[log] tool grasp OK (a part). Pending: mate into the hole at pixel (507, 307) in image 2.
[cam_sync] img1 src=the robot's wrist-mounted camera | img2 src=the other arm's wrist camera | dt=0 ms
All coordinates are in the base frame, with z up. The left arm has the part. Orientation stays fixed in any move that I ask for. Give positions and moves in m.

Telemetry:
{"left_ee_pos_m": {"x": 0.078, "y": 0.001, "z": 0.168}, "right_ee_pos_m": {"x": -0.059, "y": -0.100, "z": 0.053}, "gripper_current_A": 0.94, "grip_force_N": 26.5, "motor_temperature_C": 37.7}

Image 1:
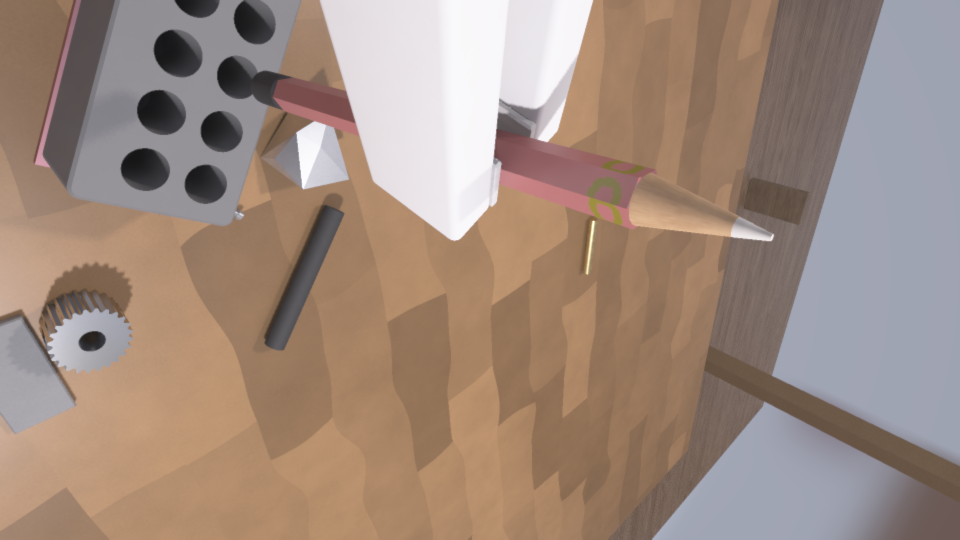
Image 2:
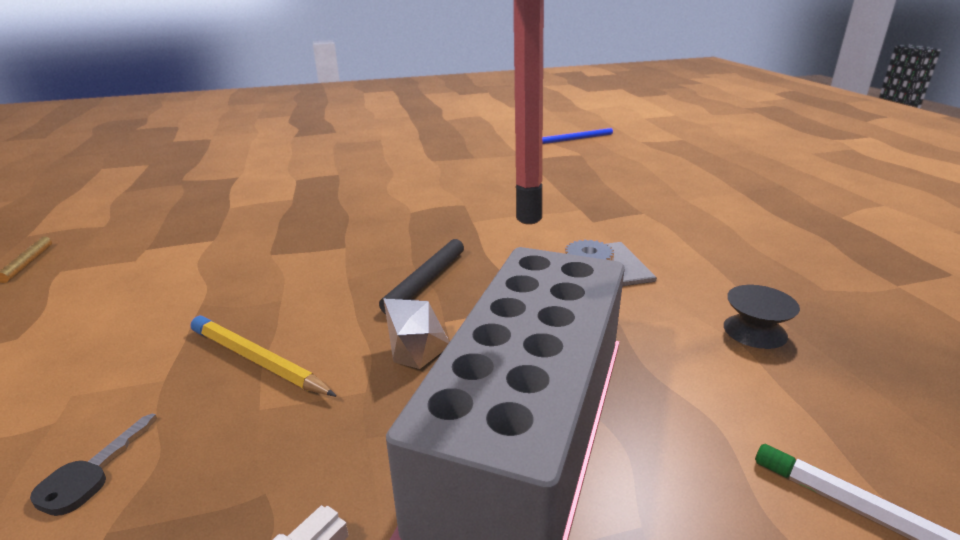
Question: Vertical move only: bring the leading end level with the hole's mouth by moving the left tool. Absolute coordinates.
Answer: {"x": 0.078, "y": 0.001, "z": 0.130}
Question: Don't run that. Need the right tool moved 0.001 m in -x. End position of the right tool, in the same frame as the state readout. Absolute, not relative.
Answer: {"x": -0.060, "y": -0.100, "z": 0.053}
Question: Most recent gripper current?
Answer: 0.94 A
